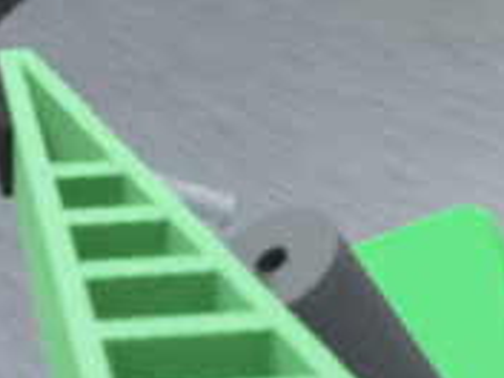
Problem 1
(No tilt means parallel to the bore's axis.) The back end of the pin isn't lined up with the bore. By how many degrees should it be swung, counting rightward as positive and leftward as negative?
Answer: +34°
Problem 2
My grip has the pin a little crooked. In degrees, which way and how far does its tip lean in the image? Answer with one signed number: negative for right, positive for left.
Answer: -34°
